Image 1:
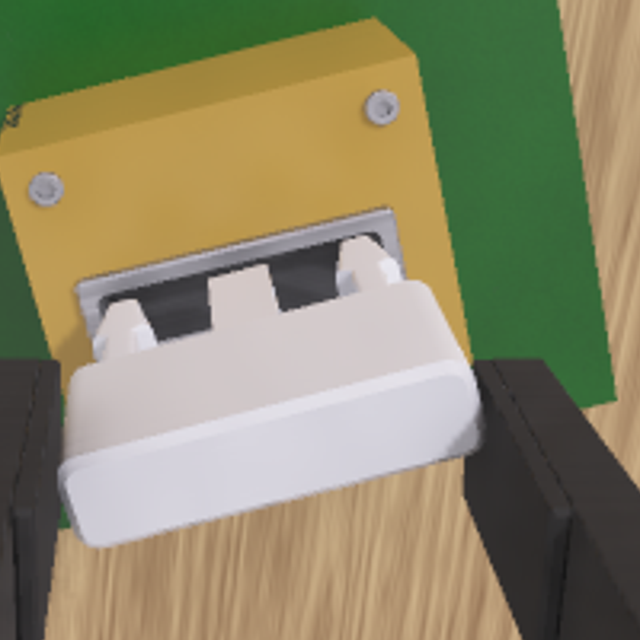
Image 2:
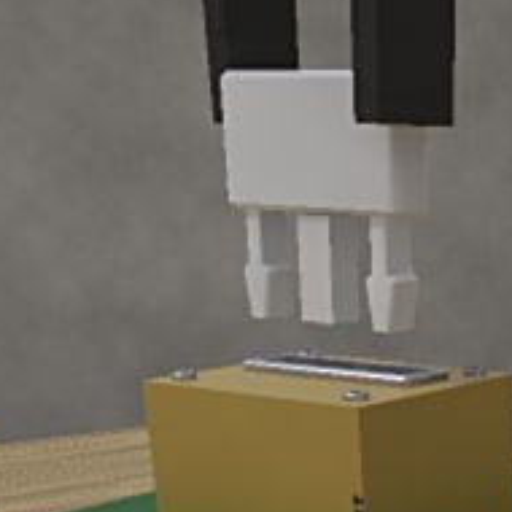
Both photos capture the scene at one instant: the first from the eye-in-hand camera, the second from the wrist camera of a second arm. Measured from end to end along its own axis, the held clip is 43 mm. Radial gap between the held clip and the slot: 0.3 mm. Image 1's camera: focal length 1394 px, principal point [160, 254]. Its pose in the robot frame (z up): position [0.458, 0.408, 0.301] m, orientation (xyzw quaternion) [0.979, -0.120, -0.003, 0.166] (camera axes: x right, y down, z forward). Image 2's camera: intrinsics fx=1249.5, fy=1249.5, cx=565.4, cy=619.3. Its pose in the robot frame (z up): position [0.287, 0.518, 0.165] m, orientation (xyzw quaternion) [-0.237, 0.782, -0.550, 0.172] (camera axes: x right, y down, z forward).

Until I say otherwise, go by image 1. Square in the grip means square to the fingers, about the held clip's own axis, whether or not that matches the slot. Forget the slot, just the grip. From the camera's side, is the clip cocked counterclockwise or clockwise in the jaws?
counterclockwise
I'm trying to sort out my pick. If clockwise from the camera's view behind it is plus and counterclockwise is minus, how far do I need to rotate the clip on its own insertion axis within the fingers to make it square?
16°
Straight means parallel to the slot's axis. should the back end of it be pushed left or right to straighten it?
right
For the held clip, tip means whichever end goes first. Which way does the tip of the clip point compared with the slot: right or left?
Right
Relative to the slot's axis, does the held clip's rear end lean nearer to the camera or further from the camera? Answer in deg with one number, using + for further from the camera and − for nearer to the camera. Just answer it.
0
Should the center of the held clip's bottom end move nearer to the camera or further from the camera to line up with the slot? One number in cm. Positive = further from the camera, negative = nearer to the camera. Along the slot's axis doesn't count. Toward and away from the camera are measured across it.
0.25
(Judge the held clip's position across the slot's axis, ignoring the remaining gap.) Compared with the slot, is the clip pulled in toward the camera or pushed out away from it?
Pulled in
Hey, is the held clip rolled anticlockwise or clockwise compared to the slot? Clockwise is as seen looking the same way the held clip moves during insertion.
Anticlockwise
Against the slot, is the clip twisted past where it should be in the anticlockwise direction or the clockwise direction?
anticlockwise
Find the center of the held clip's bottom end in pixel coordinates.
[244, 297]
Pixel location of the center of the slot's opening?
[243, 291]
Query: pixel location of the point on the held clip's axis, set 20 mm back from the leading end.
[255, 362]
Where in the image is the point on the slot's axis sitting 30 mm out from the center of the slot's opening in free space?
[268, 386]
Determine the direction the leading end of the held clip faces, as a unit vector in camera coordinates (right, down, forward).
[0.00, -0.34, 0.94]
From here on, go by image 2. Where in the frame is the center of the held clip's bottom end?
[331, 322]
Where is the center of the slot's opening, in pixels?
[343, 364]
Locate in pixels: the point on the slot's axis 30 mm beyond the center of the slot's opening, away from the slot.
[332, 200]
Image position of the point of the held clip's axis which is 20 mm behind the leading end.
[326, 210]
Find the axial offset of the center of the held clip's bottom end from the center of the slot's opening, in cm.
0.82
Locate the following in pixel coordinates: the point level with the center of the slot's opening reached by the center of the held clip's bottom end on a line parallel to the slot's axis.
[334, 366]
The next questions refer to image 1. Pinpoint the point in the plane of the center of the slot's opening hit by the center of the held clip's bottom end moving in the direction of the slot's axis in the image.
[239, 274]
